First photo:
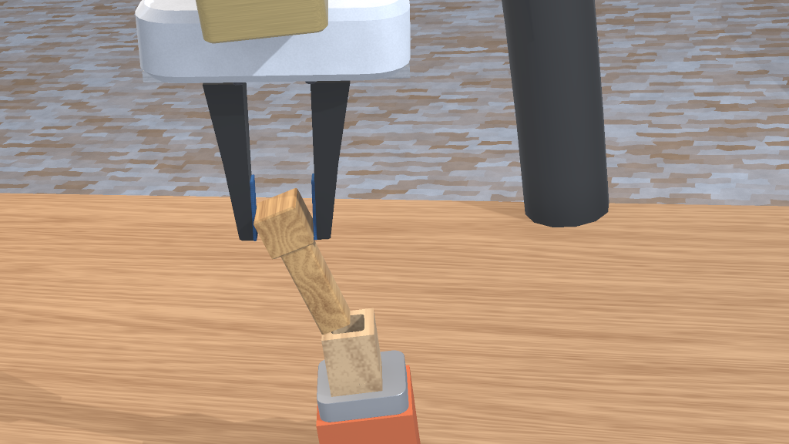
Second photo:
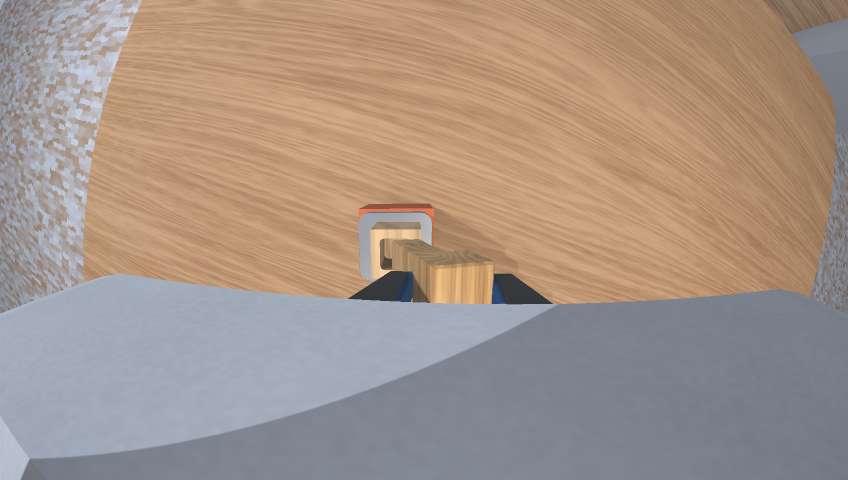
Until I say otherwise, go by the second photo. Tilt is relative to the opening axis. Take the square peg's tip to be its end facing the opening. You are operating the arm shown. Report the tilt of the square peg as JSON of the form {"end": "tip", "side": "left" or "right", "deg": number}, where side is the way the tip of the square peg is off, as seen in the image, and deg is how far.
{"end": "tip", "side": "left", "deg": 15.9}
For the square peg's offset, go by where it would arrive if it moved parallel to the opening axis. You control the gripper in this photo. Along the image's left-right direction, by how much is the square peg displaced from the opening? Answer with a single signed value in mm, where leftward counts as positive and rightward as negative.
-6.1 mm
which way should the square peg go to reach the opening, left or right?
left
